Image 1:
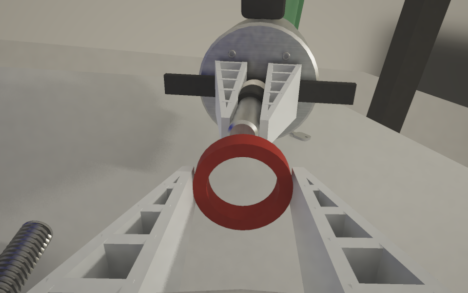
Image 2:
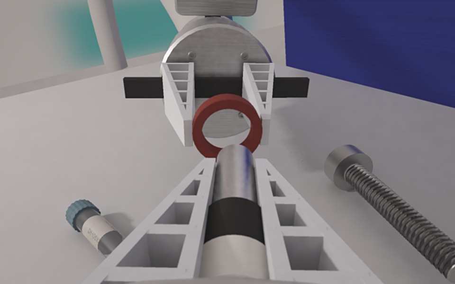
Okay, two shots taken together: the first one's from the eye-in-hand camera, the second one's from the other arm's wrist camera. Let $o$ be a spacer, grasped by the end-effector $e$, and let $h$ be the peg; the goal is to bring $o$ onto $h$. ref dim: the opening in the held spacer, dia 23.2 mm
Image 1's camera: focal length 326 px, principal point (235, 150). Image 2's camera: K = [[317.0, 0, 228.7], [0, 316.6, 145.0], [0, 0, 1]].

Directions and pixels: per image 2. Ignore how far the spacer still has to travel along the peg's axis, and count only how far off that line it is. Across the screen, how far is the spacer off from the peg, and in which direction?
3.5 mm to the left

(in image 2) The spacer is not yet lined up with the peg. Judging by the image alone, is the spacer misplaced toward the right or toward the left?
Toward the left

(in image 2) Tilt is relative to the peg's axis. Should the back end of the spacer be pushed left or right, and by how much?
Right, 6°

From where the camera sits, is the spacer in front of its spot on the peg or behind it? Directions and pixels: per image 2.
behind

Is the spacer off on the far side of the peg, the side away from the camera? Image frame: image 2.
Yes
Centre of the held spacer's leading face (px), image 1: (242, 177)
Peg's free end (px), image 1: (242, 135)
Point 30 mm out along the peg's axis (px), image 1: (232, 170)
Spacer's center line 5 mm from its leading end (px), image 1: (242, 184)
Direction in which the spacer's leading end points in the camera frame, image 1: [0.02, -0.42, 0.91]
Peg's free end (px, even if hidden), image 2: (235, 159)
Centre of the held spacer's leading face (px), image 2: (227, 133)
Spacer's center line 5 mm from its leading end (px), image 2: (226, 128)
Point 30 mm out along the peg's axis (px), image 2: (235, 127)
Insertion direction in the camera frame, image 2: [-0.02, 0.43, -0.90]
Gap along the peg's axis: 29.5 mm
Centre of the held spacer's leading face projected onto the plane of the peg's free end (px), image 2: (225, 165)
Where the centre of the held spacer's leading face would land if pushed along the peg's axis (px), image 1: (250, 141)
